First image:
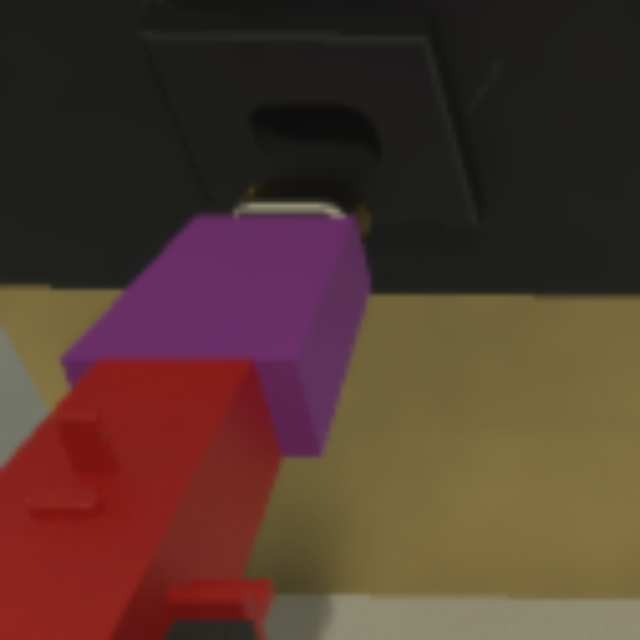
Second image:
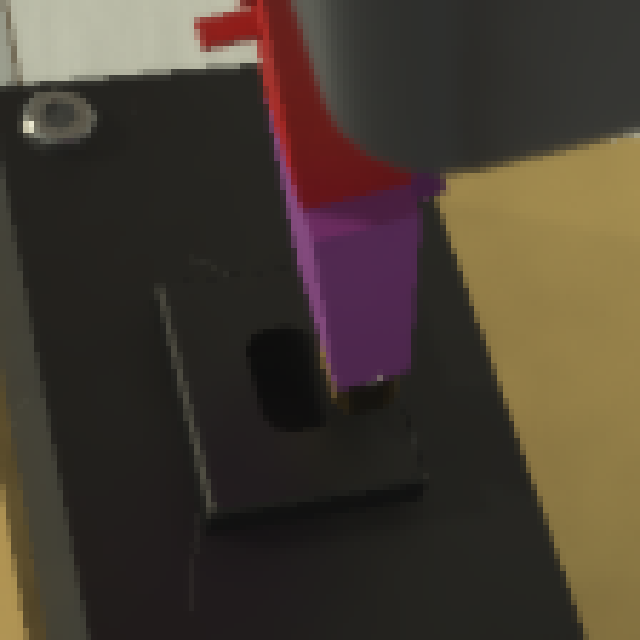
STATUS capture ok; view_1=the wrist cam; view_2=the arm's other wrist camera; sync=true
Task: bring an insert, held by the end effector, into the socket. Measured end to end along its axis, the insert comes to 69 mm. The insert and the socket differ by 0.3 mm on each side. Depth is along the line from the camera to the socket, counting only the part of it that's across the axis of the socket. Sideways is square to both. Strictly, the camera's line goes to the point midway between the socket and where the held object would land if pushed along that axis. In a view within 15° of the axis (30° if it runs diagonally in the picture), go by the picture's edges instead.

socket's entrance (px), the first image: (315, 136)
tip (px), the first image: (310, 208)
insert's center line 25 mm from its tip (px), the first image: (215, 371)
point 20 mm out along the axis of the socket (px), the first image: (251, 308)
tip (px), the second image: (357, 366)
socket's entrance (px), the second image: (289, 378)
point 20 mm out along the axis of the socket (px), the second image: (329, 231)
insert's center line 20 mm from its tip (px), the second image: (345, 222)
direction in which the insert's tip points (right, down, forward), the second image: [0.00, 0.68, 0.73]
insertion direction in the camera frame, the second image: [-0.22, 0.70, 0.68]
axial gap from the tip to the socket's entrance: 2.6 mm
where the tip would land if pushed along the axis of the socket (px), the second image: (351, 383)
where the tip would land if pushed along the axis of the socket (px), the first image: (317, 188)
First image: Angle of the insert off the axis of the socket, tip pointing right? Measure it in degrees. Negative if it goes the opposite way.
5
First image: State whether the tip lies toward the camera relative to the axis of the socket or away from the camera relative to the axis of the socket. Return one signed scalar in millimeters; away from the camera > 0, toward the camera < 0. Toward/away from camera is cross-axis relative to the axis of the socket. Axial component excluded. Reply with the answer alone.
5.0
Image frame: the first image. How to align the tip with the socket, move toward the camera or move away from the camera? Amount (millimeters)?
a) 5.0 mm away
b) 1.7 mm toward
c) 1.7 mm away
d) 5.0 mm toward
d
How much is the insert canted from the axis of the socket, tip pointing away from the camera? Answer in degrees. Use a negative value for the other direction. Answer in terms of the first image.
12
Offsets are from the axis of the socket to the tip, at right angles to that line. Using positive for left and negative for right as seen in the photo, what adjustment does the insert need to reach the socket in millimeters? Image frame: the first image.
+1.4 mm
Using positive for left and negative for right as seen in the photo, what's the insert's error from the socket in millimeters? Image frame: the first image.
-1.4 mm
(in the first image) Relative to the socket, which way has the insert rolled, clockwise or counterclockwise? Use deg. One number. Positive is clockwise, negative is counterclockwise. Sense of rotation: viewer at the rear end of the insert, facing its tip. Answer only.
0
